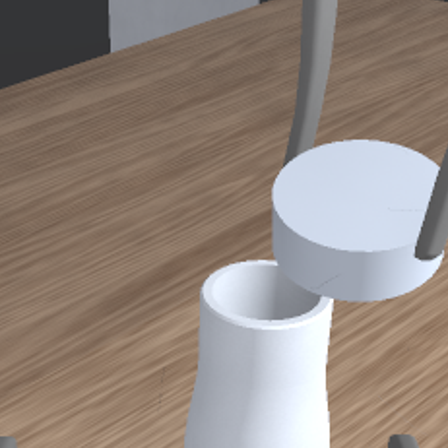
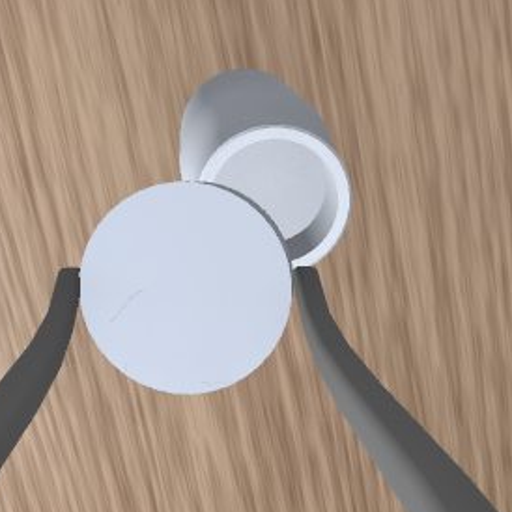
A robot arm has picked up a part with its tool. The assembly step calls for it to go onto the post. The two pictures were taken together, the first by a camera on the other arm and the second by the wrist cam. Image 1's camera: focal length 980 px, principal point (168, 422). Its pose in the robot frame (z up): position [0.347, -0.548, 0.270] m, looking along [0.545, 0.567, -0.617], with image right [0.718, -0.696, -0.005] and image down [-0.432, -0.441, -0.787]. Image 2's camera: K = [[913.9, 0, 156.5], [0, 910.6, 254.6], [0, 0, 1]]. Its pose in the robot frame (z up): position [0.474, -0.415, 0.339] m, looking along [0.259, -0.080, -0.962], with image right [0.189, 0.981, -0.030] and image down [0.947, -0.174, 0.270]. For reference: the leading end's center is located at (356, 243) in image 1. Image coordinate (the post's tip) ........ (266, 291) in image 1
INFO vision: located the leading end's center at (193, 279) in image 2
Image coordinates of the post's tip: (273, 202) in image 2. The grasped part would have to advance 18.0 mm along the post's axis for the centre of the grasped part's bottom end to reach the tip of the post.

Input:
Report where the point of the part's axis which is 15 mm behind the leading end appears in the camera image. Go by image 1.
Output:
(361, 194)

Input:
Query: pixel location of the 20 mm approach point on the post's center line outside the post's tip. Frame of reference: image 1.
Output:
(271, 221)

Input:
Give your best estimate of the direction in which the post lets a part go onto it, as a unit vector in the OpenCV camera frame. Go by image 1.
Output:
[0.01, 0.79, 0.62]

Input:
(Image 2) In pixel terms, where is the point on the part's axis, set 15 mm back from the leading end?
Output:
(183, 288)

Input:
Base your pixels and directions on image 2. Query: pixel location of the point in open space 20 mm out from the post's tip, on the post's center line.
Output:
(283, 223)

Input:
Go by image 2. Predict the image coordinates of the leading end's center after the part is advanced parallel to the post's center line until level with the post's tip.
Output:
(193, 256)

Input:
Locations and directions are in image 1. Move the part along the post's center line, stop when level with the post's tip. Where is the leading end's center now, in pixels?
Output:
(348, 307)

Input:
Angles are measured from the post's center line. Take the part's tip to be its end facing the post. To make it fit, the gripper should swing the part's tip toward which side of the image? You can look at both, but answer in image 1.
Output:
Left

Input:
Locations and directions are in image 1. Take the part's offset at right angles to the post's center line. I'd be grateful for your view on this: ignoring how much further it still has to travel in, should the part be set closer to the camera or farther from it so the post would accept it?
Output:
farther

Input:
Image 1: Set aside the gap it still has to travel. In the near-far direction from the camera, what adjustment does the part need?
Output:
Move it farther from the camera.

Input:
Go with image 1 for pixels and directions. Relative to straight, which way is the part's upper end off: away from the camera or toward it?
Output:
Its upper end is off toward the camera.

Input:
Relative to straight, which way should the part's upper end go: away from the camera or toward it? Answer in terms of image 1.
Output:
Its upper end should go away from the camera.

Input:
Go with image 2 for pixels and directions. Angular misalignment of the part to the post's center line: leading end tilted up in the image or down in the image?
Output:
down

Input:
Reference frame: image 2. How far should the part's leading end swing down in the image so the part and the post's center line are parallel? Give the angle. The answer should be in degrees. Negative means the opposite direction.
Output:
-10
